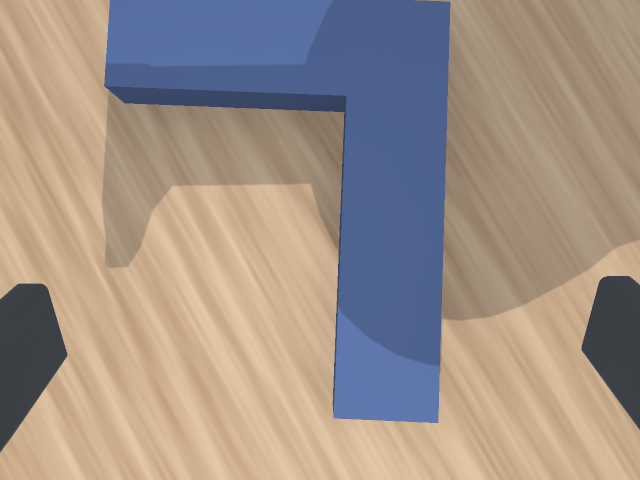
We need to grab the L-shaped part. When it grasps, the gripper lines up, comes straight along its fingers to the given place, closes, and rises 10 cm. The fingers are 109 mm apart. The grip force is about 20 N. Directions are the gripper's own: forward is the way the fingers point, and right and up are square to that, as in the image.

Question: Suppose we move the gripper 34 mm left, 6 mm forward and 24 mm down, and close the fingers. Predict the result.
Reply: A finger hits the L-shaped part on the way in.

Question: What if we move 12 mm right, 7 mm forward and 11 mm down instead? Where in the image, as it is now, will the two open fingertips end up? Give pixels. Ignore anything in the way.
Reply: (137, 343) and (616, 338)

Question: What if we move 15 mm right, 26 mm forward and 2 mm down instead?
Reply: (164, 268) and (597, 262)

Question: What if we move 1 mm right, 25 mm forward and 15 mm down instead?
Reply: (119, 311) and (536, 306)
